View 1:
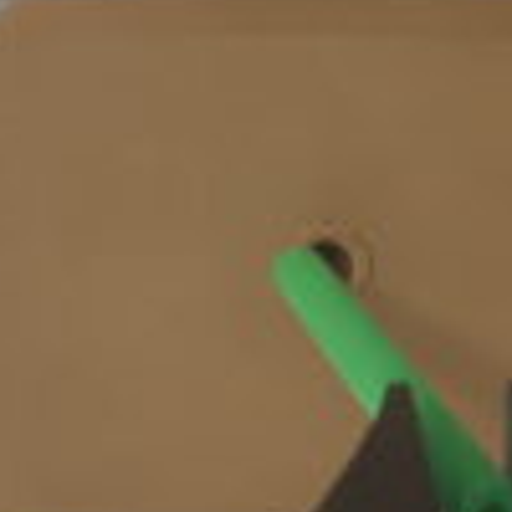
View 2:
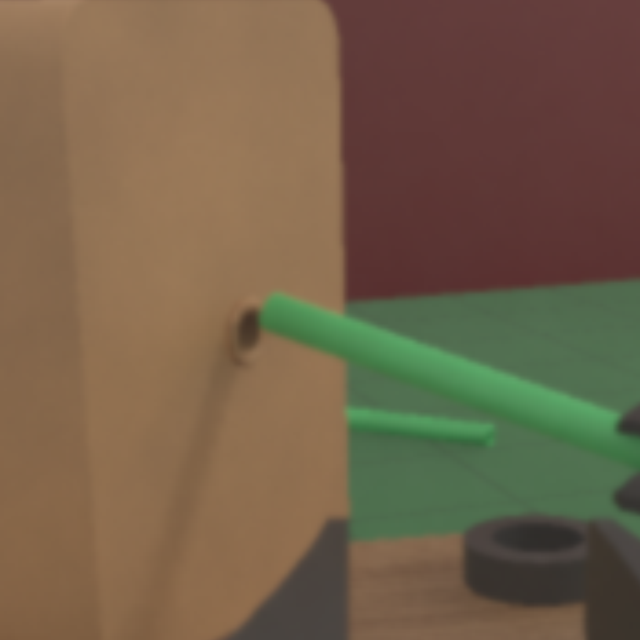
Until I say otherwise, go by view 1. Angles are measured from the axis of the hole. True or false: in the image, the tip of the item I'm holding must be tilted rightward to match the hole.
True

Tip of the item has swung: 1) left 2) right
1

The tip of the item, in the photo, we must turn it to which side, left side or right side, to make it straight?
right

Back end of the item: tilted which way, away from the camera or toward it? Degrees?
Toward the camera, 2°

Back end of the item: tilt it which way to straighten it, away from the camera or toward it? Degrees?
Away from the camera, 2°

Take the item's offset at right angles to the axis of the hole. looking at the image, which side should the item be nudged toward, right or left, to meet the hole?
right

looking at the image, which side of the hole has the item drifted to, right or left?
left

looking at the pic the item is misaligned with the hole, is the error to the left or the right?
to the left
